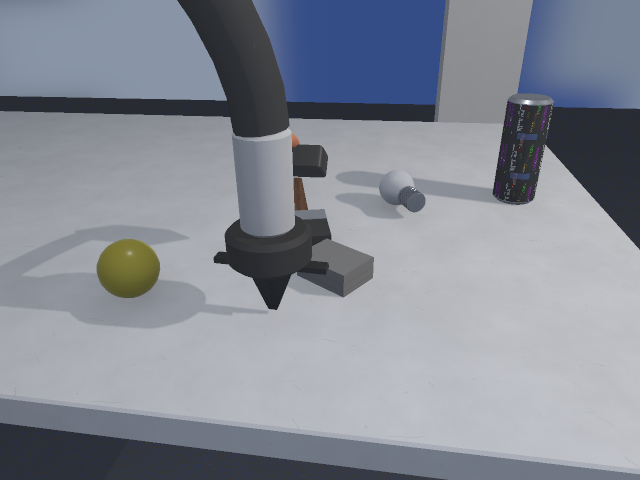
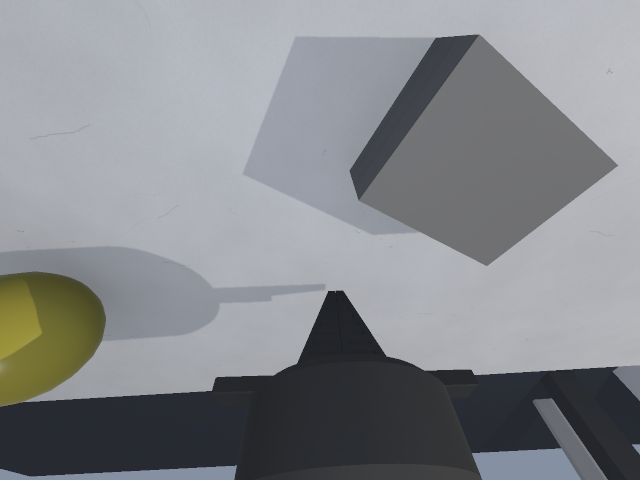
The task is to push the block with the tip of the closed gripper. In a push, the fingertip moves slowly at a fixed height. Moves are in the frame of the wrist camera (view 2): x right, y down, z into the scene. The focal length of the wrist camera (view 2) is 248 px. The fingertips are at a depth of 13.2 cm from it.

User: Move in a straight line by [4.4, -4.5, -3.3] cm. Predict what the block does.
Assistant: It slides, and turns counterclockwise by about 25° (seen from above).

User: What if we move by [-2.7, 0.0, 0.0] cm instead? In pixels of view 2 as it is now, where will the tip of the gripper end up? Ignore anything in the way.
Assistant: [285, 293]

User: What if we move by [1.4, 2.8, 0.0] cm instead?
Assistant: [362, 345]

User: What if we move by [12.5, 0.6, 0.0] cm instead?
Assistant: [570, 304]
